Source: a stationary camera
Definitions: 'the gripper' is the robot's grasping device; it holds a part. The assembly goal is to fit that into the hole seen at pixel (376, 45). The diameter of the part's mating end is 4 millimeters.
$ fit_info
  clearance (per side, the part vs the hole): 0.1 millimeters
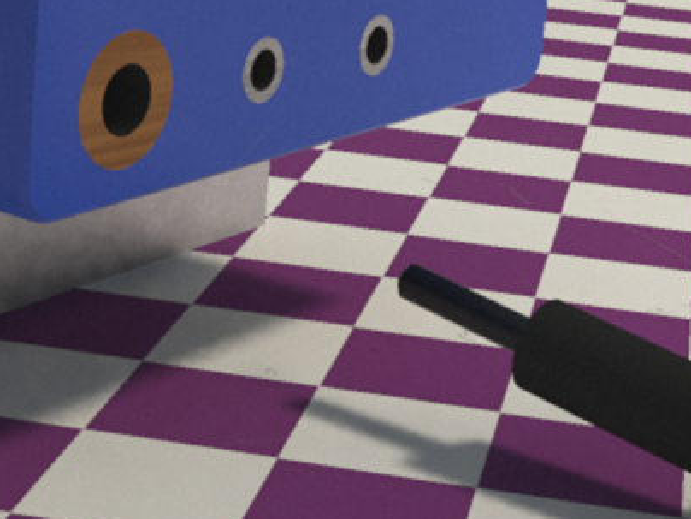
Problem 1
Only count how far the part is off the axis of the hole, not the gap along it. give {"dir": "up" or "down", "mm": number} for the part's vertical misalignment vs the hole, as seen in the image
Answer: {"dir": "down", "mm": 23.6}
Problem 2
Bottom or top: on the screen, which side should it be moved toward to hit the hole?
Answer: top
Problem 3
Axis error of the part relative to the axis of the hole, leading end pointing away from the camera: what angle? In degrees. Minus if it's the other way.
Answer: +3
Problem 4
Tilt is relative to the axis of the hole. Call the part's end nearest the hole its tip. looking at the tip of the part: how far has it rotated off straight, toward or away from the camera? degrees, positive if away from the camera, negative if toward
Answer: +3°
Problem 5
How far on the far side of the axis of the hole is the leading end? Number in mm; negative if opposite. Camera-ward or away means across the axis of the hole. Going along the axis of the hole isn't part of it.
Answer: +6.8
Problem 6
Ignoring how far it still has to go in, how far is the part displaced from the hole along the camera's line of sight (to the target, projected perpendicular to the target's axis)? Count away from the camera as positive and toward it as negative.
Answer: +6.8 mm
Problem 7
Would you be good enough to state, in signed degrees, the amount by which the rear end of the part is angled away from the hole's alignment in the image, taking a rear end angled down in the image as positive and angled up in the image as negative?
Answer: +8°
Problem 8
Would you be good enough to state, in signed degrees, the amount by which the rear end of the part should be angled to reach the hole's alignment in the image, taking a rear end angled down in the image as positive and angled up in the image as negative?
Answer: -8°
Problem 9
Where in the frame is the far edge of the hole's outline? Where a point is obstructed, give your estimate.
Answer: (386, 48)
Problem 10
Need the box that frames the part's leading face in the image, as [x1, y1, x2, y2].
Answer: [396, 267, 413, 291]
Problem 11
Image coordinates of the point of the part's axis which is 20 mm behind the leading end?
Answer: (556, 351)
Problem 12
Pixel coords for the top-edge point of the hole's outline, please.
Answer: (381, 26)
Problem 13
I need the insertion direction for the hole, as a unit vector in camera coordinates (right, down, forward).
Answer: [-0.85, -0.18, 0.50]
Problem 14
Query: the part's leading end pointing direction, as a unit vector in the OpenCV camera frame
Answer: [-0.78, -0.30, 0.55]
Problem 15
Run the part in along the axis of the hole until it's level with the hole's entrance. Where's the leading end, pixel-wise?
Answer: (354, 264)
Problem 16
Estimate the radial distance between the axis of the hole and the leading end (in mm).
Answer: 24.6
